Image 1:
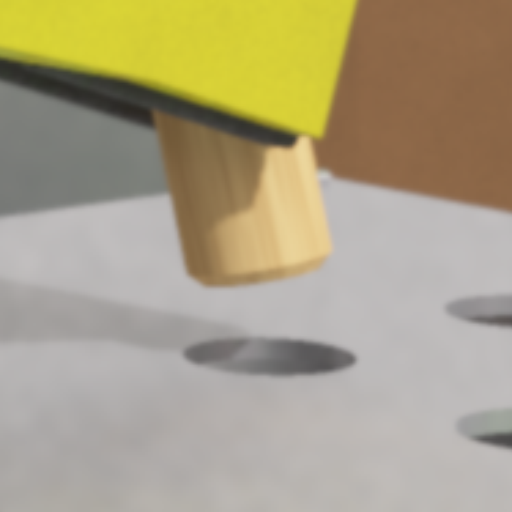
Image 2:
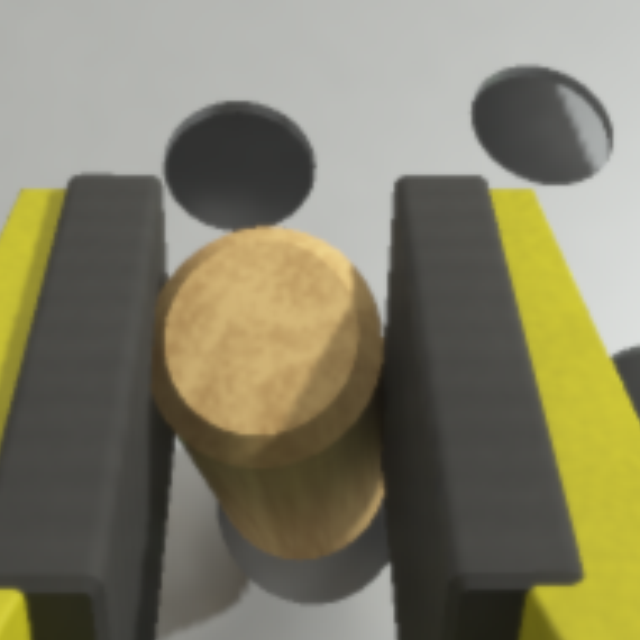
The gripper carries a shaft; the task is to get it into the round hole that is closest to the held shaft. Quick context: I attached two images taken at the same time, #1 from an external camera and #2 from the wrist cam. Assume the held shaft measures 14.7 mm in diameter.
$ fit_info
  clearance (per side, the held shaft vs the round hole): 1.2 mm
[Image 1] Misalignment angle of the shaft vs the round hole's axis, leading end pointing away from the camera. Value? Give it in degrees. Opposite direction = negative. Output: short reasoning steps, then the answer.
If it were straight, the shaft would be seen about 79° from end-on
It's seen about 83° from end-on
Its tail end leans 83 - 79 = 4° away from the camera, so its leading end points toward the camera
So: -4
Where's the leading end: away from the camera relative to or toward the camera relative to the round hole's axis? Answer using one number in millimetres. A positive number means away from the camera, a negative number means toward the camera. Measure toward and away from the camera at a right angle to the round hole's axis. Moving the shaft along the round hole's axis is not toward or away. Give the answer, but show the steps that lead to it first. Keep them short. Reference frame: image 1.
Image 1: leading end at [261, 276], round hole at [269, 356]
Image 2: leading end at [302, 468], round hole at [310, 500]
Let g be the gap along the axis, d the offset away from image 1's camera, and s the offset to the right in image 1
s ≈ -0.6 mm
In image 1 it looks 7.9 mm out along the axis: 0.98 g + 0.22 d = 7.9
In image 2 it looks -1.5 mm across the axis (right is positive): -0.98 d + 0.22 s = -1.5
Solving: g = 7.7 mm, d = 1.4 mm
So: 1.4
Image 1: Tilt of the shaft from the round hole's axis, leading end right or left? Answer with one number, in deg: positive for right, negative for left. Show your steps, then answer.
Leading end at [261, 276]
10 mm back along its center line: [241, 177]
If it were straight, that would be at [260, 177]
The difference has a component of 19.2 px left
At about 10.19 px/mm, that's 19.2 / 10.19 = 1.9 mm
Its tail end leans asin(1.9 / 10) = 11° that way, so its leading end points right
So: 11
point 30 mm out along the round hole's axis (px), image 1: [264, 58]
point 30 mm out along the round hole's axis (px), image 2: [352, 364]
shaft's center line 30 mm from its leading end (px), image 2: [271, 367]
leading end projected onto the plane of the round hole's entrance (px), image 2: [294, 497]
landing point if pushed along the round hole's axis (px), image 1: [262, 352]
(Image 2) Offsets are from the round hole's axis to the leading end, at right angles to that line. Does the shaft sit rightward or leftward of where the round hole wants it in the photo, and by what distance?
Leftward, 1.5 mm
